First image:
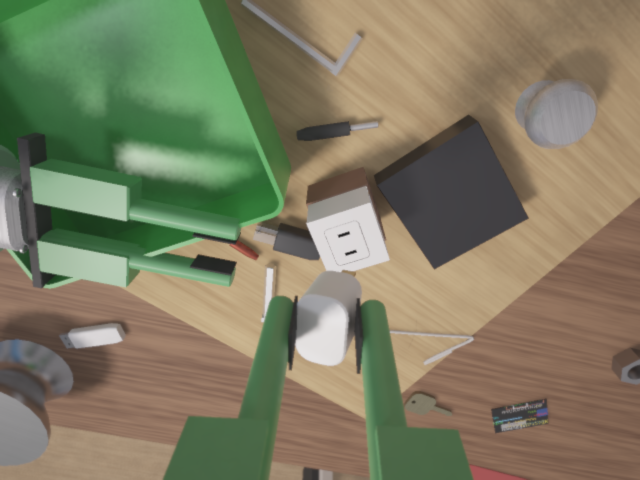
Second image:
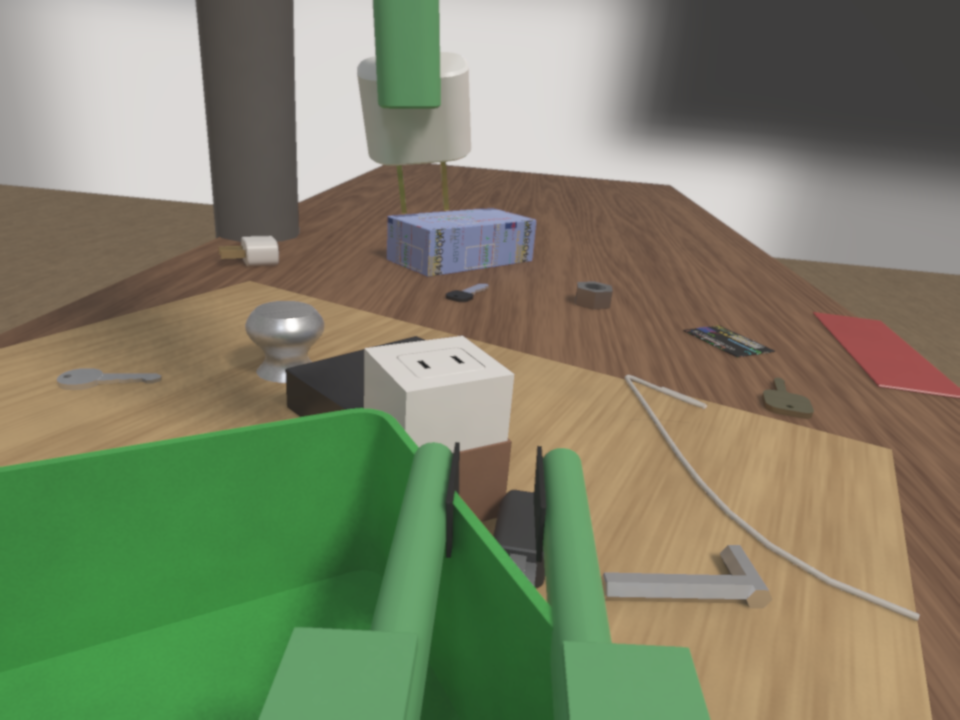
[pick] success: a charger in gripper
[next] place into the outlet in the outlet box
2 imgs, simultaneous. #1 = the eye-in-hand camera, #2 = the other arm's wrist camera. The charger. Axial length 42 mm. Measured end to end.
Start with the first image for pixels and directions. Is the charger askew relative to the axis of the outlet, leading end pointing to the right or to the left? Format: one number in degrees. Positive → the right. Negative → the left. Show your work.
Leading end at (348, 284)
30 mm back along its center line: (329, 316)
If it were straight, that would be at (351, 327)
The difference has a component of 21.3 px to the left
At about 2.55 px/mm, that's 21.3 / 2.55 = 8.4 mm
Its rear end leans asin(8.4 / 30) = 16° that way, so its leading end points to the right
=> 16
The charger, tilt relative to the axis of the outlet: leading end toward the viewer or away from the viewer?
Away
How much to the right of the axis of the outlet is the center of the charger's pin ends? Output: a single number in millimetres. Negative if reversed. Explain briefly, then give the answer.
Leading end at (348, 284), outlet at (347, 243)
Gap along the axis ≈ 52.0 mm
Pushed straight in, it lands at (344, 231)
Its miss has a component of 2.3 px to the left
Scale that way ≈ 1.76 px/mm
Offset = 2.3 / 1.76 = 1.3 mm
=> -1.3
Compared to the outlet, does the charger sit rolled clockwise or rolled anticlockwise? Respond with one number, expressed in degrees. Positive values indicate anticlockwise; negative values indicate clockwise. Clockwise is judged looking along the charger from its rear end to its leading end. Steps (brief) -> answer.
Across its leading end, its midline runs from (341, 283) to (355, 285)
Matched to the outlet, that would run from (342, 285) to (354, 283)
So it's rolled about 22° clockwise
=> -22
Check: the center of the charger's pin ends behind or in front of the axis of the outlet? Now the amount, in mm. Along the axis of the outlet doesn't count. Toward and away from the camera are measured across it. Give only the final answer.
7.9 mm in front
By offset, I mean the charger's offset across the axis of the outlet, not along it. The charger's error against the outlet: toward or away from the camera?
Toward
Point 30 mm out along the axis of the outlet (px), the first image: (350, 272)
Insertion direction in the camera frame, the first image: [0.01, -0.48, 0.88]
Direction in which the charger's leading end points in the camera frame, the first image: [0.31, -0.32, 0.89]
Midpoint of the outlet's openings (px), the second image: (440, 362)
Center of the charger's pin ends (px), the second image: (425, 208)
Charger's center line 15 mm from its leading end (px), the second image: (420, 161)
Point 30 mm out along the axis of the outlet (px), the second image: (445, 276)
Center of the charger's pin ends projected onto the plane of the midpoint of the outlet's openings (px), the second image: (418, 364)
